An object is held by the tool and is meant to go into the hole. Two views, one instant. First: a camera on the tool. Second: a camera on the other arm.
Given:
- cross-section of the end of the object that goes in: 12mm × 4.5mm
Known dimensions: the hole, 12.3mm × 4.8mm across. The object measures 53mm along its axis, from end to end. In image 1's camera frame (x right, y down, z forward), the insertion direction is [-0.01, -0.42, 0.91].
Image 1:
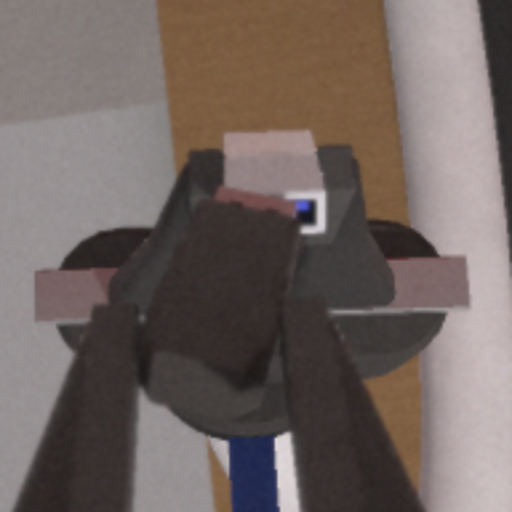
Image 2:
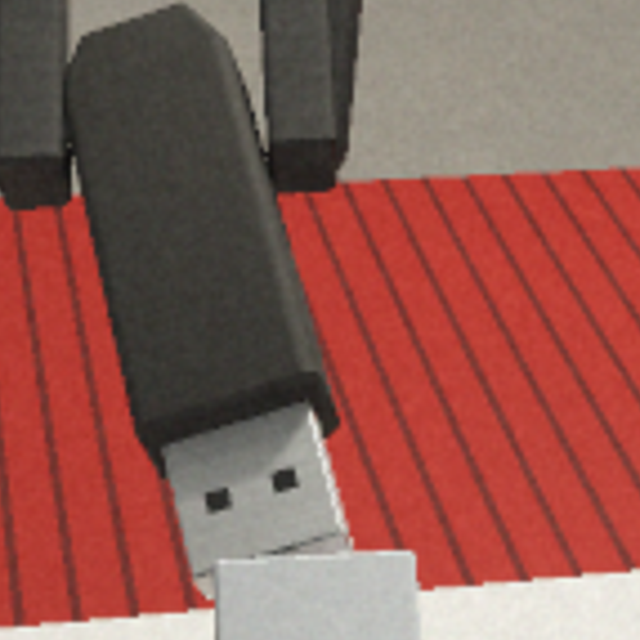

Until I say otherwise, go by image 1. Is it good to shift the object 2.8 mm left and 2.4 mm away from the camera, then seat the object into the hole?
Not yet. That move goes the wrong way. Tilt the object's rear end 9.8 degrees right and 5.8 degrees away from the camera, pivoting on its tip. Twist it 10.2 degrees counterclockwise, as seen from its rear end. Shift the object 2.8 mm right and 2.4 mm away from the camera. Then guide it straight in.

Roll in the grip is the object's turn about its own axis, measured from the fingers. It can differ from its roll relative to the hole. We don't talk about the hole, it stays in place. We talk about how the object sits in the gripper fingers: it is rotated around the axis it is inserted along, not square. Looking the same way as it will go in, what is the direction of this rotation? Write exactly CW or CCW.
CW

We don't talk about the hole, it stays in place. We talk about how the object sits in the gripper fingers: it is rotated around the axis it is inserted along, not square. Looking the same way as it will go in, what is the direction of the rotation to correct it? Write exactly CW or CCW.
CCW
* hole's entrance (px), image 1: (275,214)
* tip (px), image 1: (256,206)
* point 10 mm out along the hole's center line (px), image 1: (280,246)
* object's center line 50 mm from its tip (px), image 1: (198,373)
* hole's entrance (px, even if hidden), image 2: (314,571)
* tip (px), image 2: (274,567)
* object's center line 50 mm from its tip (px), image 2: (148,67)
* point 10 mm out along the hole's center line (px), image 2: (307,449)
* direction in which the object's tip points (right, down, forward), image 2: [0.21, 0.84, -0.50]
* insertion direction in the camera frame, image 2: [0.03, 0.90, -0.43]
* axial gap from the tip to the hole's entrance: 1.3 mm
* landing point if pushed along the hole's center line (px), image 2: (275,584)
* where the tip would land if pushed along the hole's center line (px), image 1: (255,202)

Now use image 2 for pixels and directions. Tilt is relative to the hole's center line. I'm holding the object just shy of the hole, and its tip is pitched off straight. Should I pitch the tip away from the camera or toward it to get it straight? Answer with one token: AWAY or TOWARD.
AWAY

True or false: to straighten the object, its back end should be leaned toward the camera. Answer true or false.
true
